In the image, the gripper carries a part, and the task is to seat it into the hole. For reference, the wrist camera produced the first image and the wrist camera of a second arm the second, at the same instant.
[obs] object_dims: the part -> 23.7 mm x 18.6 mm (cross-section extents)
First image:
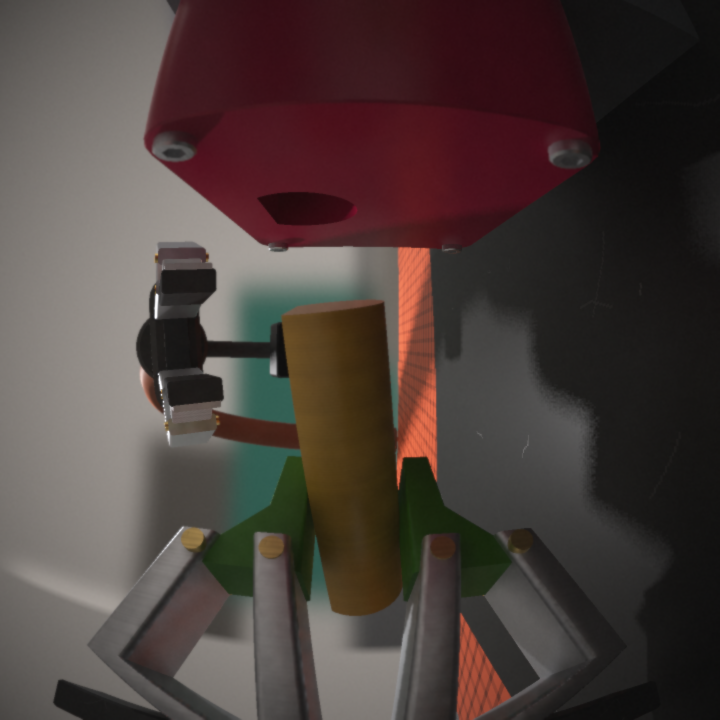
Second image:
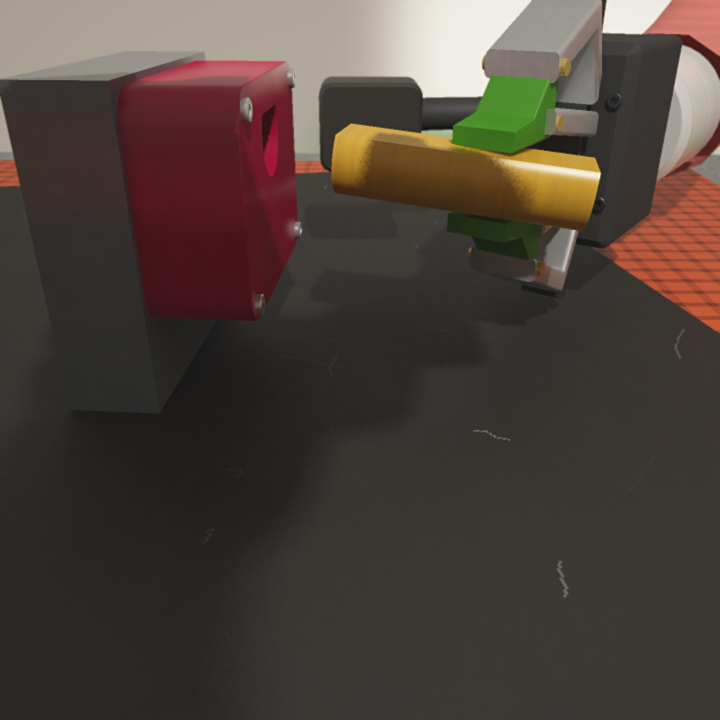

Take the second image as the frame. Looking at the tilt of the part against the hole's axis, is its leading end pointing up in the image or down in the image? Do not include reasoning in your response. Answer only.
Up
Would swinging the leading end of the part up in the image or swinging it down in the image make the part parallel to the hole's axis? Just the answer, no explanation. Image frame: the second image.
Down
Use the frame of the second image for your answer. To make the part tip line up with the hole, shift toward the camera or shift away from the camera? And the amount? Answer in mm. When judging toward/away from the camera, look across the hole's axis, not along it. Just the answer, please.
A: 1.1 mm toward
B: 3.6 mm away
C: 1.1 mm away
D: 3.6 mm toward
D
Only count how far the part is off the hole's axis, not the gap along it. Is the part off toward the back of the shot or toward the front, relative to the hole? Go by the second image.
Toward the back
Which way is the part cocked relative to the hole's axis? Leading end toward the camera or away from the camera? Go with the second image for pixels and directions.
Away
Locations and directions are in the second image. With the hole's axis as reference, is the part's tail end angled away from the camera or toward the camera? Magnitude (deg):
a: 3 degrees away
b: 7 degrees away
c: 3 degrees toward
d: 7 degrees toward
d
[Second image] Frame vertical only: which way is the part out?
Toward the bottom
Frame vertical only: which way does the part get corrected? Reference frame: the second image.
Toward the top
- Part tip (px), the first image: (324, 306)
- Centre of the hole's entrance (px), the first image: (300, 211)
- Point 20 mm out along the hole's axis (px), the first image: (298, 305)
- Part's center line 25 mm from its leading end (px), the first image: (337, 425)
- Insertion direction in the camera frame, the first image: [0.01, -1.00, -0.09]
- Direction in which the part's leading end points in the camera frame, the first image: [-0.09, -0.97, -0.22]
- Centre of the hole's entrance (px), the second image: (270, 133)
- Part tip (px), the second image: (341, 152)
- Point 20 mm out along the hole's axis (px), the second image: (339, 134)
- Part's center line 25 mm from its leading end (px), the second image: (425, 164)
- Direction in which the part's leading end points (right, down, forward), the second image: [-0.97, -0.18, 0.14]
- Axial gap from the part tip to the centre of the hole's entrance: 20.4 mm
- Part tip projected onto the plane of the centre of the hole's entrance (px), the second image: (273, 151)
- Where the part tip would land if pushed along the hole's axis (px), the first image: (325, 206)
